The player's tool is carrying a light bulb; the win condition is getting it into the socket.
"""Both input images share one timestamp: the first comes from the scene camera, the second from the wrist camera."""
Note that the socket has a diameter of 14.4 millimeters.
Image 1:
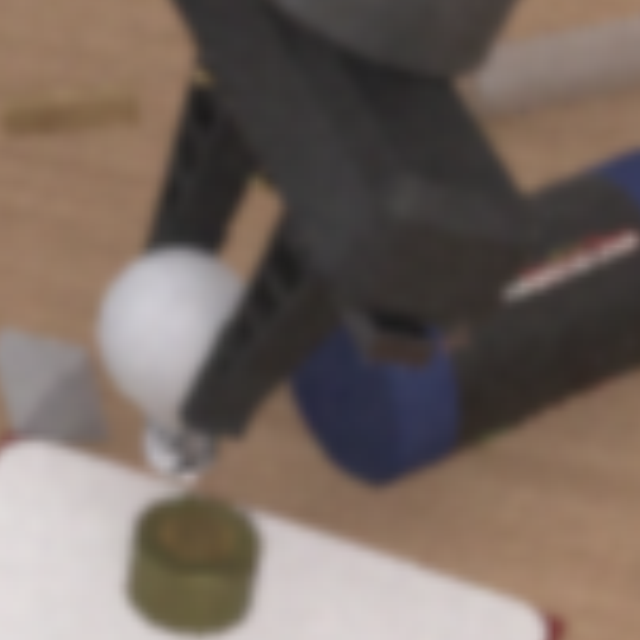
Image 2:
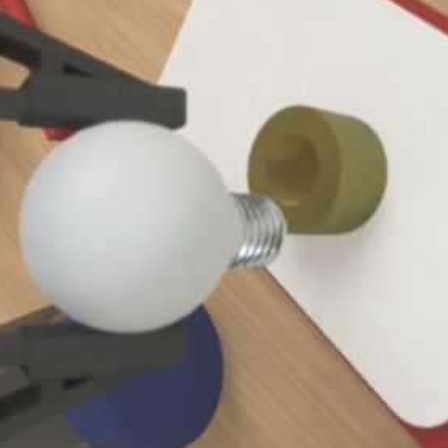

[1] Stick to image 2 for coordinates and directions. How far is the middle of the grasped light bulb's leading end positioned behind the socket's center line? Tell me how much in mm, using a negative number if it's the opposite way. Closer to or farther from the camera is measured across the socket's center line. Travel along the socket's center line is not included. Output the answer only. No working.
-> -1.5
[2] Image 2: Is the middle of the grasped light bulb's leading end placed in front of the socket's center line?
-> yes
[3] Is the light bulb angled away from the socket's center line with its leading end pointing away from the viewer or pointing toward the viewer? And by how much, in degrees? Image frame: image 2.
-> 9 deg away
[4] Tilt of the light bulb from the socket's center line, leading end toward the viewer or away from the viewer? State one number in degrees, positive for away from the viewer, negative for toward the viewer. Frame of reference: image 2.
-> 9
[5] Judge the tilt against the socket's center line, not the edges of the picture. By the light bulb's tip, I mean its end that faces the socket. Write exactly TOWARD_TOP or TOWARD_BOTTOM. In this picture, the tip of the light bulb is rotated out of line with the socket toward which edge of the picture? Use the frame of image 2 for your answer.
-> TOWARD_BOTTOM
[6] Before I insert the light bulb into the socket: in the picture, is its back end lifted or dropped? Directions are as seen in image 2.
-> Lifted
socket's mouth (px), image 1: (198, 536)
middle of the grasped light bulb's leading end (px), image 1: (182, 455)
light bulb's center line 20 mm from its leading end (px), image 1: (180, 379)
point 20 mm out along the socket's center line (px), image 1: (211, 457)
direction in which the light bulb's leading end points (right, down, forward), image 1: [0.01, 0.65, 0.76]
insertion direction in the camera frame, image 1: [-0.14, 0.70, 0.70]
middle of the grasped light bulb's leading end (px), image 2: (257, 231)
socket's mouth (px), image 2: (290, 169)
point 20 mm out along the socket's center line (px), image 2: (215, 161)
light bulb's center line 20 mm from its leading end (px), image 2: (185, 228)
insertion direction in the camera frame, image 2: [0.68, 0.01, 0.73]
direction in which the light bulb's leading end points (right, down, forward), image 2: [0.56, 0.03, 0.83]
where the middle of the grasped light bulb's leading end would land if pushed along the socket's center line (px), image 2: (292, 232)
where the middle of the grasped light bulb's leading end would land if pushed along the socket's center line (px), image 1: (176, 495)
